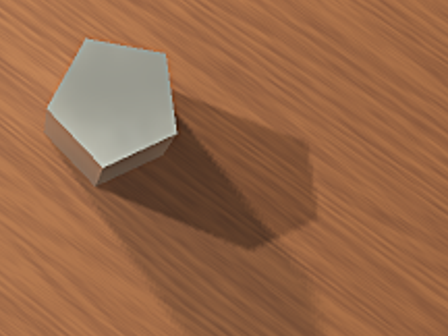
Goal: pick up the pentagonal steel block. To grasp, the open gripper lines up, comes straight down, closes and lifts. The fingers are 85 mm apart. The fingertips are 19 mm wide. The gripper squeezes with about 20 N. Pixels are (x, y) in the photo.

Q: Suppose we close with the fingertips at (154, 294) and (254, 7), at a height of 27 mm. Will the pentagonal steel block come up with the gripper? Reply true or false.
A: false
